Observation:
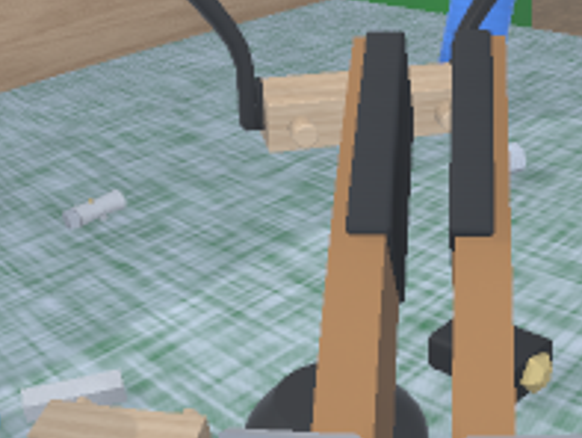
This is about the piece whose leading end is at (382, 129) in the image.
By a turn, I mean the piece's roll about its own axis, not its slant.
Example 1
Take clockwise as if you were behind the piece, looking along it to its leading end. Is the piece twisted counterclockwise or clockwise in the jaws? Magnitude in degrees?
Clockwise, 6°

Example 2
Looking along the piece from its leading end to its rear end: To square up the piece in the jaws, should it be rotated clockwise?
Yes
